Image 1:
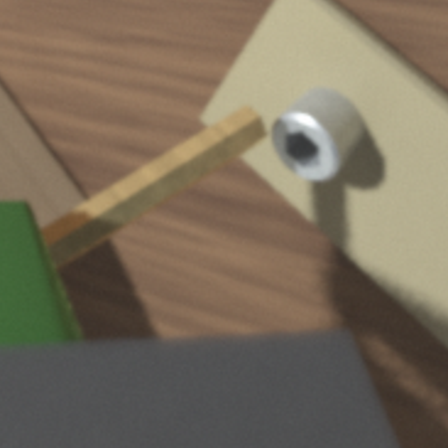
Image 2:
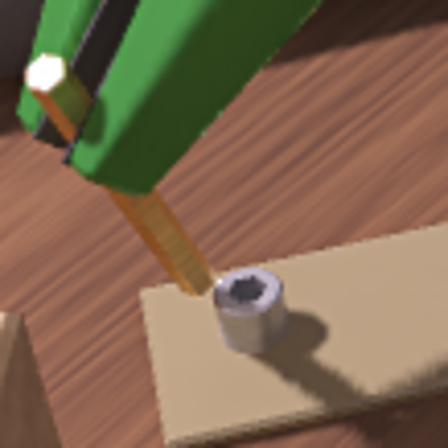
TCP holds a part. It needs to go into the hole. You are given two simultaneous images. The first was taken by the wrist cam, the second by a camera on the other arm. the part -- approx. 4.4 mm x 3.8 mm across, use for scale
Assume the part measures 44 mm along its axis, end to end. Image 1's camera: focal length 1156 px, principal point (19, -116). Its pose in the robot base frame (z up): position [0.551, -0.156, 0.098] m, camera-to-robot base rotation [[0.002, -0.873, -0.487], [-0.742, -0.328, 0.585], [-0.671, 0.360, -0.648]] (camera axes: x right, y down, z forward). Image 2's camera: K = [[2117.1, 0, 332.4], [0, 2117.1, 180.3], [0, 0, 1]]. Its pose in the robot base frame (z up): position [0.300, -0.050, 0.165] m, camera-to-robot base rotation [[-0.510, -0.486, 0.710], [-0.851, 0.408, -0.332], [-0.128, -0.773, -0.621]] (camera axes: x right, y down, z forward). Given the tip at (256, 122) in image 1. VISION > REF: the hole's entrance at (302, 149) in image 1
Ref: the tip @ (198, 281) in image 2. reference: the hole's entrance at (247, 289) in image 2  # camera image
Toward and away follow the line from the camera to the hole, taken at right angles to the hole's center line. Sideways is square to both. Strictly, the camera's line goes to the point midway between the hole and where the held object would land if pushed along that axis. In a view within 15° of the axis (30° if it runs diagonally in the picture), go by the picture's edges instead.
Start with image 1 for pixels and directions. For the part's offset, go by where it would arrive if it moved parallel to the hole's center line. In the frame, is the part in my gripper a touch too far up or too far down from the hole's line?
up
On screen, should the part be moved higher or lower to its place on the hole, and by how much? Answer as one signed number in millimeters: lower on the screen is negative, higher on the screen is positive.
-5 mm
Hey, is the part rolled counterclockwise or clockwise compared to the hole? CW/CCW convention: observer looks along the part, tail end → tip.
counterclockwise
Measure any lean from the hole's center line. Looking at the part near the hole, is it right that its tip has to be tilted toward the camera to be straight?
No
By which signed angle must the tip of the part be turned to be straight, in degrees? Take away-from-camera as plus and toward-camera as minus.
+20°
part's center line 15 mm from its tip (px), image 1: (140, 193)
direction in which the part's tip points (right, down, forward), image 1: [0.85, -0.42, 0.32]
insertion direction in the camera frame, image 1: [0.67, -0.36, 0.65]
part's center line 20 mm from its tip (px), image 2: (135, 195)
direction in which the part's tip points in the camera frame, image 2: [0.28, 0.49, 0.83]
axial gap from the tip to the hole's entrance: 2 mm
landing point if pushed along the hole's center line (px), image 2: (201, 295)
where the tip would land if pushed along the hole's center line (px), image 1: (267, 112)
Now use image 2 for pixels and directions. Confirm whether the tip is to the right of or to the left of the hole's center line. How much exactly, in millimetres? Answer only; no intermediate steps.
left, 5 mm
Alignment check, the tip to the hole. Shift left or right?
right
